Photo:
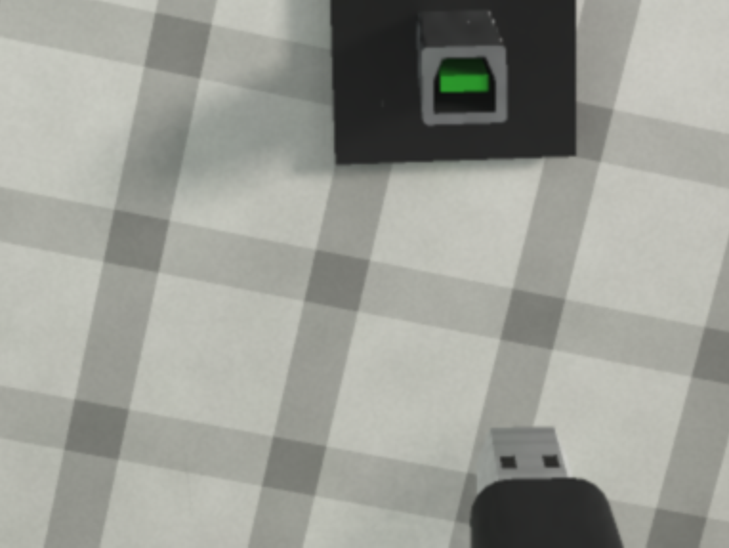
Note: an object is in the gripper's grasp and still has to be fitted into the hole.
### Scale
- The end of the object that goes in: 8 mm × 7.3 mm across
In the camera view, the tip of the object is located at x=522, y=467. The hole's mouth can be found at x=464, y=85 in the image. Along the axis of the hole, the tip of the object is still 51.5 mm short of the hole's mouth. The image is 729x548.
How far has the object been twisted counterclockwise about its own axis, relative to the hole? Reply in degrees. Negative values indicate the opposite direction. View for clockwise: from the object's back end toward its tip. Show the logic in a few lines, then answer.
Across its tip, its midline runs from x=476, y=468 to x=567, y=466
Matched to the hole, that would run from x=476, y=469 to x=567, y=466
So it's rolled about 1° clockwise
Answer: -1
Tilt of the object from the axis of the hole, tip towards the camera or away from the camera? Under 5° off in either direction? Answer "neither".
away
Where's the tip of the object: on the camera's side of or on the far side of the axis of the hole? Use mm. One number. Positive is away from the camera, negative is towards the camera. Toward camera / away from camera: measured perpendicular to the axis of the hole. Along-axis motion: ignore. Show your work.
Tip at x=522, y=467, hole at x=464, y=85
Gap along the axis ≈ 51.5 mm
Pushed straight in, it lands at x=470, y=208
Its miss has a component of 121.5 px away from the camera
Scale that way ≈ 7.03 px/mm
Offset = 121.5 / 7.03 = 17.3 mm
Answer: +17.3
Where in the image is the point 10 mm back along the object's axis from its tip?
x=537, y=540
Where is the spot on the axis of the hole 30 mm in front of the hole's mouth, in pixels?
x=487, y=175
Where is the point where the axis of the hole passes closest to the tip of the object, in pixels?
x=513, y=278
